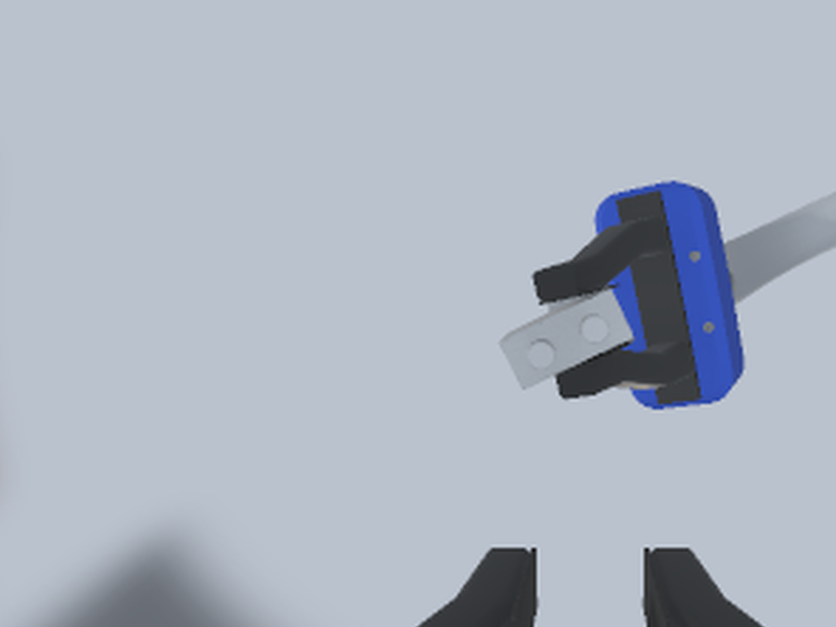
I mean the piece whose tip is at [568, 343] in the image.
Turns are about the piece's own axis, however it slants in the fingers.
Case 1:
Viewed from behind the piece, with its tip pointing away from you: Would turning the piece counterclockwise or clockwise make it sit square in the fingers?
Counterclockwise

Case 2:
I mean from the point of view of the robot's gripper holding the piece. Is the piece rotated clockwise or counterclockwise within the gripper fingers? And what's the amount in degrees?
Clockwise, 13.2°

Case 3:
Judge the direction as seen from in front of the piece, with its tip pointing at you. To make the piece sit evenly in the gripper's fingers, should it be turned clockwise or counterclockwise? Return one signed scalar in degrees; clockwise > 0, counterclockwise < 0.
13.2

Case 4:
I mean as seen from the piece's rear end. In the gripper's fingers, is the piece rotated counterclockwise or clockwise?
Clockwise
